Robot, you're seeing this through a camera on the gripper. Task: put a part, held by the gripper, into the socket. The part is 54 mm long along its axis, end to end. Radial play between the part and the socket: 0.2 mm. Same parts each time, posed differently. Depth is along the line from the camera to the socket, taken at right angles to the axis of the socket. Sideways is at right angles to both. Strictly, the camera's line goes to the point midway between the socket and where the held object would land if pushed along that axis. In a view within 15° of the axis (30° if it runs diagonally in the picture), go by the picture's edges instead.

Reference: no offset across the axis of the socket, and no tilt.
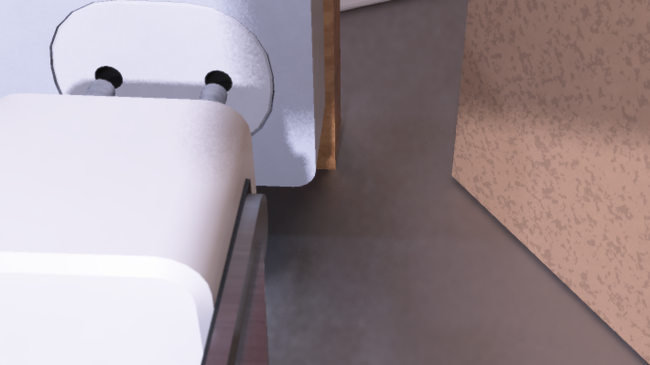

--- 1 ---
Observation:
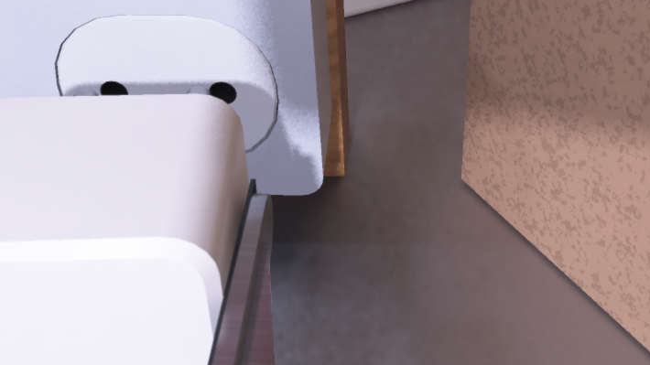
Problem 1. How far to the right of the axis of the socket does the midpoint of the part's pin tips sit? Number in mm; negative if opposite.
-3.5

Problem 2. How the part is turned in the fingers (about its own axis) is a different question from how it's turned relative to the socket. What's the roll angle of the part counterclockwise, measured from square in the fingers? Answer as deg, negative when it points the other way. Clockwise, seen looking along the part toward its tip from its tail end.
1

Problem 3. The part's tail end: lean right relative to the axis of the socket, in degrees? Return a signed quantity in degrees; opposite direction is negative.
3

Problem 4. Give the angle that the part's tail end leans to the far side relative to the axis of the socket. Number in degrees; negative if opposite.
-4

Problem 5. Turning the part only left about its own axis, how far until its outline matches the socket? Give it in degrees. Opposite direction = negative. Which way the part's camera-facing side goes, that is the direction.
1

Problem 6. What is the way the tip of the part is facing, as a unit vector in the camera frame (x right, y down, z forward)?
[-0.07, -0.57, 0.82]

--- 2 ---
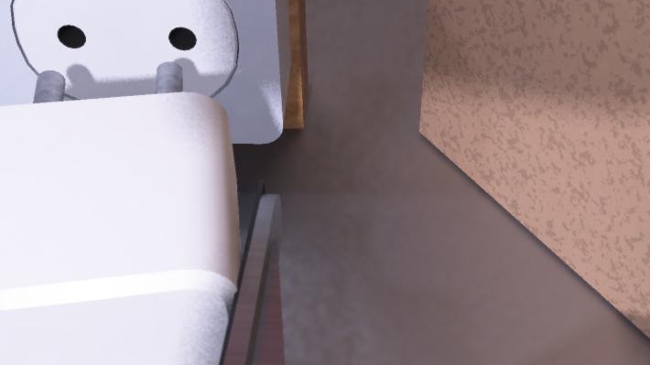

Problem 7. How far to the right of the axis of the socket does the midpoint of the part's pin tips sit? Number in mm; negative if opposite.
-0.2

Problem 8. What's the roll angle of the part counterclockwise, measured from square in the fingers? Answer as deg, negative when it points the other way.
-1

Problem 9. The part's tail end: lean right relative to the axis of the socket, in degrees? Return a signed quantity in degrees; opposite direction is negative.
11

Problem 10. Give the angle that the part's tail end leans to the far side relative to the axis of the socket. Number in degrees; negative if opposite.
2

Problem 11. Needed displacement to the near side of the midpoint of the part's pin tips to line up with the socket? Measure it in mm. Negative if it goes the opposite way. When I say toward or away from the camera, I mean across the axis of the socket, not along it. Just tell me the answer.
2.0

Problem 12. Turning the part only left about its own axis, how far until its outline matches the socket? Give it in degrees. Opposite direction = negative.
0

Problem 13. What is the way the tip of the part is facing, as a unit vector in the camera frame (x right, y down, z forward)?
[-0.18, -0.71, 0.68]

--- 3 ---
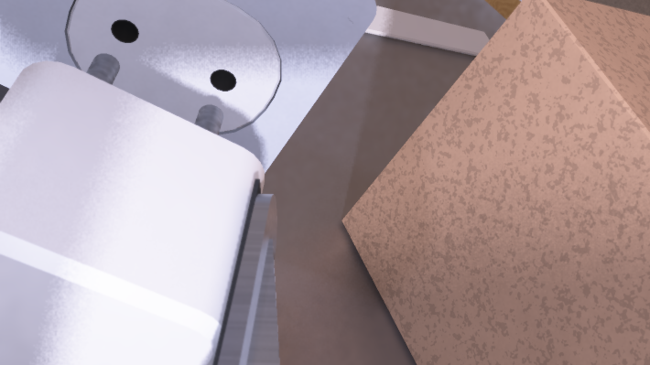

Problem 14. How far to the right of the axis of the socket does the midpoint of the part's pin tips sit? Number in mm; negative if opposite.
-0.1

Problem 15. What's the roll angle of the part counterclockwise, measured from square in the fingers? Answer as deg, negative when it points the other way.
-30

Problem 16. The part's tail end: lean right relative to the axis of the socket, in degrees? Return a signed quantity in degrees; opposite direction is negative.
0

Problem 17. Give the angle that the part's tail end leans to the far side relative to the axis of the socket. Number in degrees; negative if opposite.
0

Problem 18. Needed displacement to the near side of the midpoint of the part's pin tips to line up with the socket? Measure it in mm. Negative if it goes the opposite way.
0.1

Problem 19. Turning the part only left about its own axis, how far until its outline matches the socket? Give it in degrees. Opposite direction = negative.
0

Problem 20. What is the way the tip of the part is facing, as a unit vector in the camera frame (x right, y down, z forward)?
[0.01, -0.62, 0.78]

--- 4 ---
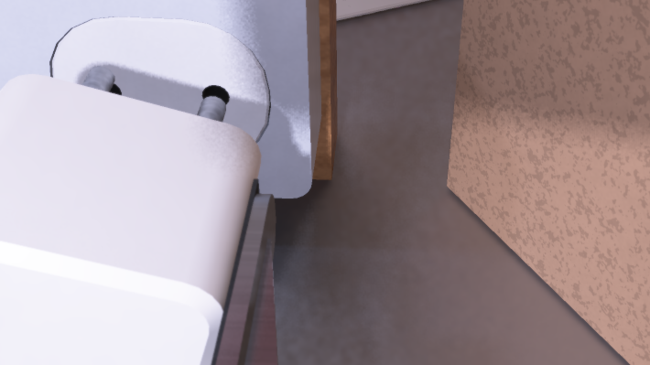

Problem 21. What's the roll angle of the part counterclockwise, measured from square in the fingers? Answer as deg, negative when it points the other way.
-16

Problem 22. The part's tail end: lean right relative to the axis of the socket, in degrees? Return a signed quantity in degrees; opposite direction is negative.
0

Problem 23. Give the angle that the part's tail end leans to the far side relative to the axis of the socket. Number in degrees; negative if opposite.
0

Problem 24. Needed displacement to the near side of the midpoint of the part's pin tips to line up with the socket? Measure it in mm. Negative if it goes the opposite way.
-3.4

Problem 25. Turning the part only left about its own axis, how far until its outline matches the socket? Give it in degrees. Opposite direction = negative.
16

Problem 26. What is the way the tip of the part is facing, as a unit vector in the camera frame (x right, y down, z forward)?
[0.00, -0.61, 0.79]

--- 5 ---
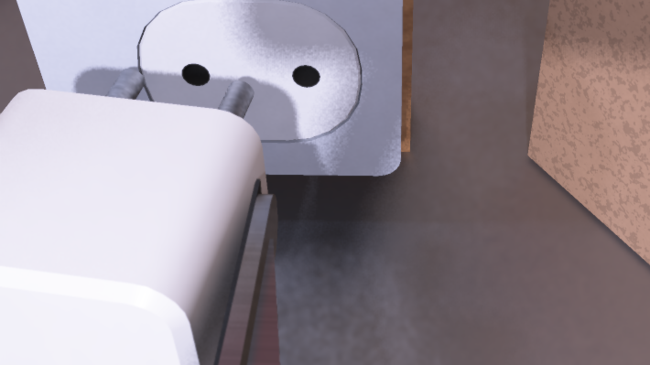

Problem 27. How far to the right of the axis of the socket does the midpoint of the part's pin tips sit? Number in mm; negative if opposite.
-9.8

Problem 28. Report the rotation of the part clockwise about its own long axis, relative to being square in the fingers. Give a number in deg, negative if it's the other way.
-1

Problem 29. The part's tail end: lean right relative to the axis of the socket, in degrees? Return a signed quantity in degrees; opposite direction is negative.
-8

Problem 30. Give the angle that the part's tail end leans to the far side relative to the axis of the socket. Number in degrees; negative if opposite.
3

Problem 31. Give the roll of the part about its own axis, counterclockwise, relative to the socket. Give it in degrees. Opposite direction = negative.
-1

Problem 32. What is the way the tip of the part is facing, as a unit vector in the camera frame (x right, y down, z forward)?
[0.14, -0.66, 0.74]

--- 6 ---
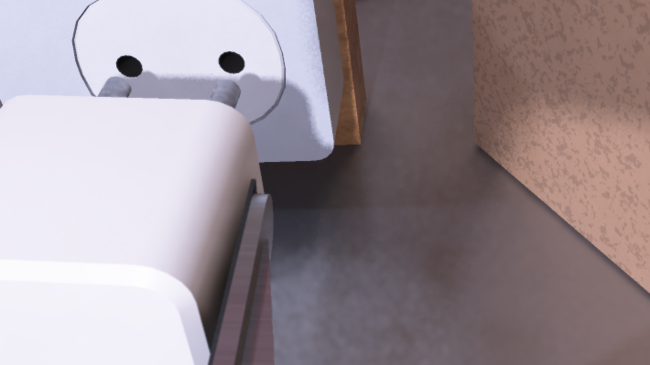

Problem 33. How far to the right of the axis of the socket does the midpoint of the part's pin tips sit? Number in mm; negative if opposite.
0.5

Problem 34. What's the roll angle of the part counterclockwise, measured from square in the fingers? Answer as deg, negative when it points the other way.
4

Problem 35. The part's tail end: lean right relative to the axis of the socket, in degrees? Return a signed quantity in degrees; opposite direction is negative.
-2

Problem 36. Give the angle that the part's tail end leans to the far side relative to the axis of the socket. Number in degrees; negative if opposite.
2

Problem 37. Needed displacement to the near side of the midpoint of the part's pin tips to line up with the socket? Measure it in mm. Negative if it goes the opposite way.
-3.2

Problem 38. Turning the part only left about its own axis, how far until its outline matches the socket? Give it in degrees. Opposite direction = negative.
2

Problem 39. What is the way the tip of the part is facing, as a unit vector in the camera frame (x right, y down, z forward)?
[0.08, -0.64, 0.77]
